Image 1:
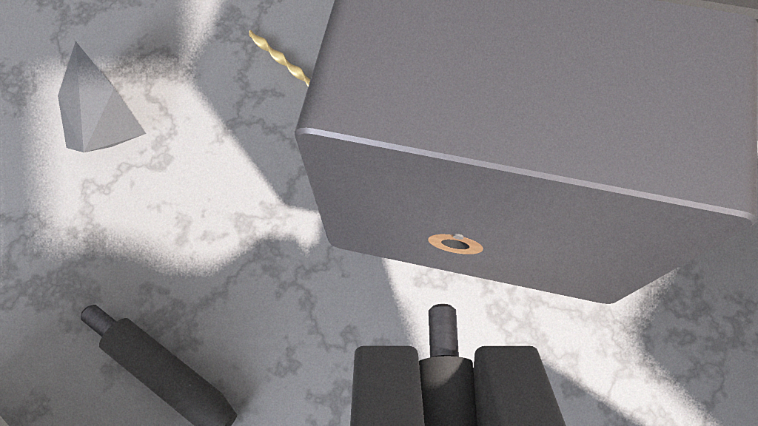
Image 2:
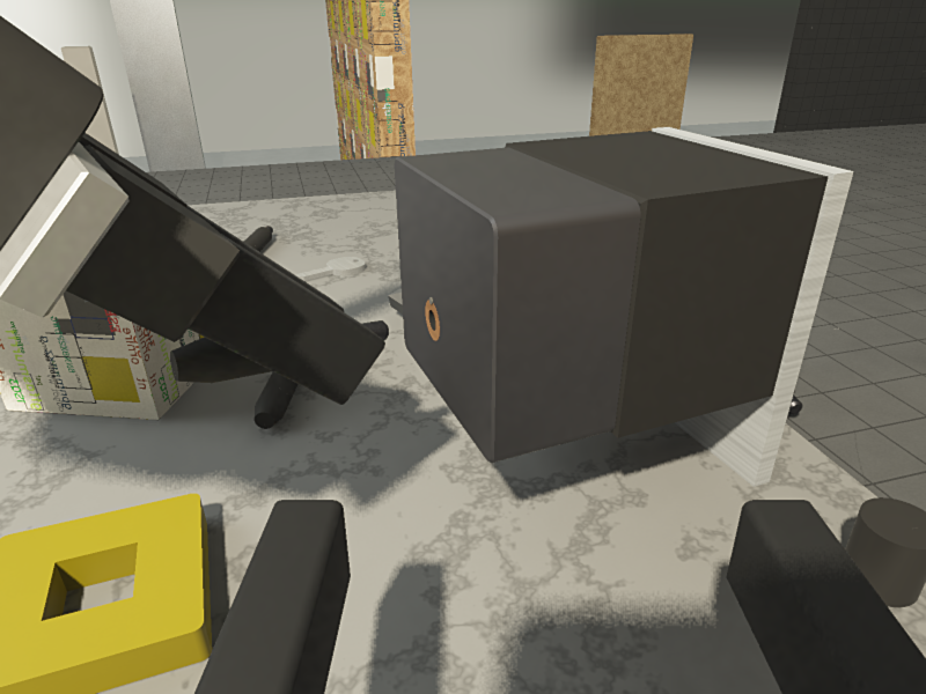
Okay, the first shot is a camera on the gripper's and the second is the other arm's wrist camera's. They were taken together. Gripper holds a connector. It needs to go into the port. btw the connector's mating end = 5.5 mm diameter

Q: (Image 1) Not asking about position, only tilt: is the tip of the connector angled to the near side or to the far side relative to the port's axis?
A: far side
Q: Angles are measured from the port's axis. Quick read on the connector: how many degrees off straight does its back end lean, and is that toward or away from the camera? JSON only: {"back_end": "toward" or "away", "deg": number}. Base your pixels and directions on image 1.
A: {"back_end": "toward", "deg": 6}
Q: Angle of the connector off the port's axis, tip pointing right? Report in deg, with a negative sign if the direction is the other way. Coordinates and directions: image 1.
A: -13
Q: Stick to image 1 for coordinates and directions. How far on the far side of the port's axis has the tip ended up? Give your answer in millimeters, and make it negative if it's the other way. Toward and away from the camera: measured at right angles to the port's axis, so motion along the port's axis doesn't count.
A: 0.5
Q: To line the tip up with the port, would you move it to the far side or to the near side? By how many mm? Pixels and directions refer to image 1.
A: near side, 0.5 mm
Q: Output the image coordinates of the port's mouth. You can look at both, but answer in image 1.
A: [455, 244]
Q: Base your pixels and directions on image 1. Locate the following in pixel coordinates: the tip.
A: [441, 306]
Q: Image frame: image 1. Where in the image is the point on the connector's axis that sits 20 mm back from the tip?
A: [447, 412]
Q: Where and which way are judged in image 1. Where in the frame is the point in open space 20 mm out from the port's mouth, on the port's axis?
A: [437, 341]
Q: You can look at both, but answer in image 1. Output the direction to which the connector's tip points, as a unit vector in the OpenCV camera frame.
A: [0.00, -0.89, 0.45]
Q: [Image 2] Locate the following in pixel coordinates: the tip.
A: [385, 329]
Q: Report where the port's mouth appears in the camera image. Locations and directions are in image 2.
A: [432, 320]
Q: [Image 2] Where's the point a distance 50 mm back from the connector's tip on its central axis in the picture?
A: [186, 363]
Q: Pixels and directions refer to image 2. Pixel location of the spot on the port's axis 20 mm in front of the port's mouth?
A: [360, 333]
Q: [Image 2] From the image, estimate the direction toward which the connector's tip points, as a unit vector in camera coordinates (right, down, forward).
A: [0.81, -0.17, 0.56]
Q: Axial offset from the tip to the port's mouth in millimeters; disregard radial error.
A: 13.1 mm
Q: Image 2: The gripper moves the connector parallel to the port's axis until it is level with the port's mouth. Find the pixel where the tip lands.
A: [432, 321]
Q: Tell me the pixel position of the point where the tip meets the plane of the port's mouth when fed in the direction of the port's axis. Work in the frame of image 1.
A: [453, 244]
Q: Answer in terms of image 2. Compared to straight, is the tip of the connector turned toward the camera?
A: No
